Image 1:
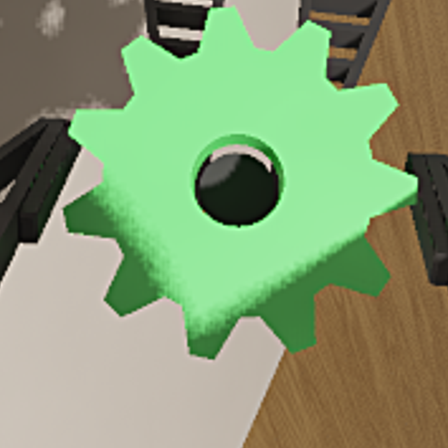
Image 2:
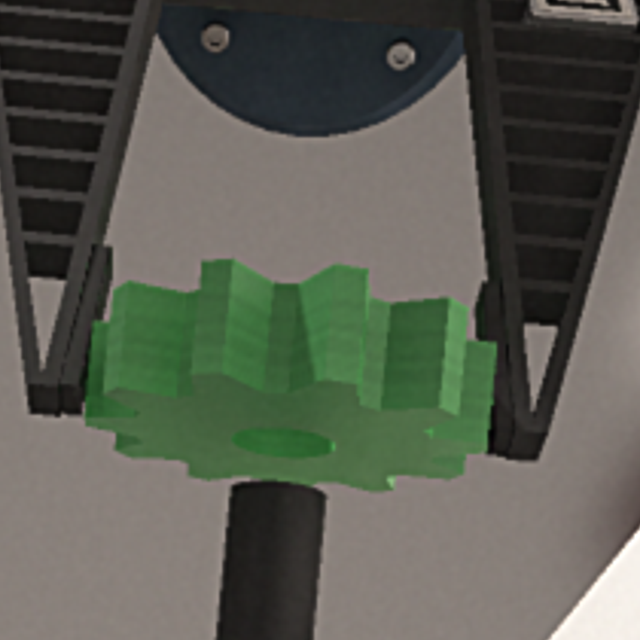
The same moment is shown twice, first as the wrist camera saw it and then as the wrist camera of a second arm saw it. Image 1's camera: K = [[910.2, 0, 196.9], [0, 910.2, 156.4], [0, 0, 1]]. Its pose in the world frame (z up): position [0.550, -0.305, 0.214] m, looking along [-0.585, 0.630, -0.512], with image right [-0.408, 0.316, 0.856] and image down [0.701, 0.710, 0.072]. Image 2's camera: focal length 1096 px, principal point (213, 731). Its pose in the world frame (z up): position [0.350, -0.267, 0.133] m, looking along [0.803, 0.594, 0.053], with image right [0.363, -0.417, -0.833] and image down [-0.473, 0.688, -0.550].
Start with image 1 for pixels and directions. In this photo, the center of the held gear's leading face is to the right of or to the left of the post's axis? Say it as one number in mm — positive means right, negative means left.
0.0
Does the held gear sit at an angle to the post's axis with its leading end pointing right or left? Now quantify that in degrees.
0°
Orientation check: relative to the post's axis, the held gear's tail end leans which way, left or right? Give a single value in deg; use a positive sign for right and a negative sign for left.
0
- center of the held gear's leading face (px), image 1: (237, 187)
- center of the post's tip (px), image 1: (236, 190)
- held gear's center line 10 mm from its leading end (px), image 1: (237, 181)
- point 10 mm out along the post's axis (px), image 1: (237, 184)
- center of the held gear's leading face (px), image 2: (283, 443)
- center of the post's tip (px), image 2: (278, 492)
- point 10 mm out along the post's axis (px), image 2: (286, 409)
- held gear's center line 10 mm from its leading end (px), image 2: (291, 360)
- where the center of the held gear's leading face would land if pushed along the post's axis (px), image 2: (278, 492)
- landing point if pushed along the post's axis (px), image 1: (236, 190)
